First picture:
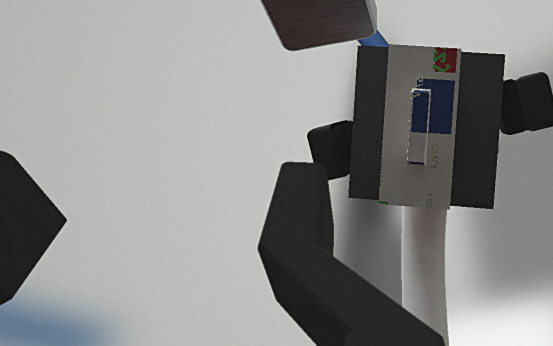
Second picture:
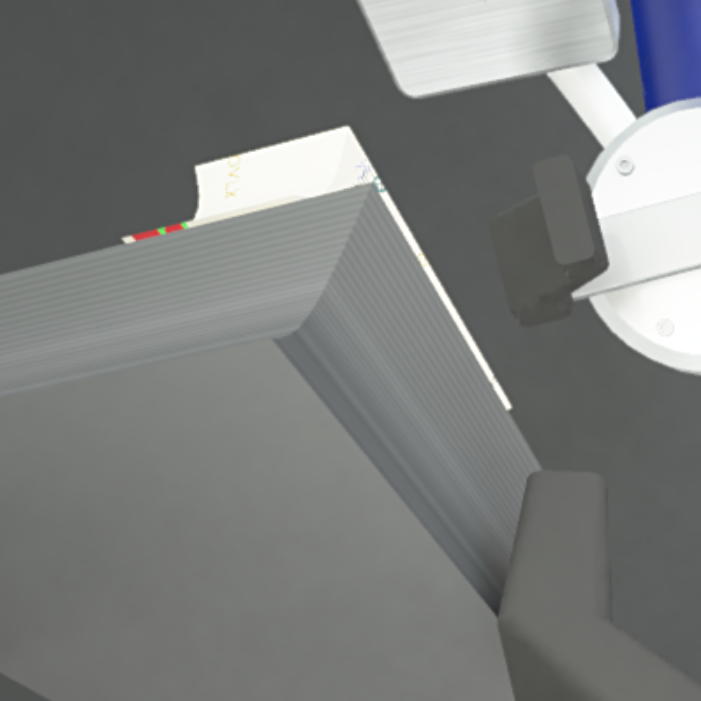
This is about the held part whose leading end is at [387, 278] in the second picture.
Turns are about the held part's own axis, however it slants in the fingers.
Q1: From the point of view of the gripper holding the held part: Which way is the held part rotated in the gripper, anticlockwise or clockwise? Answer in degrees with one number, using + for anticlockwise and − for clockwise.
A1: 18
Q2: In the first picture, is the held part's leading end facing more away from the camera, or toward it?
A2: Toward
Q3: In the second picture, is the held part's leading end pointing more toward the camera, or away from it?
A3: Away
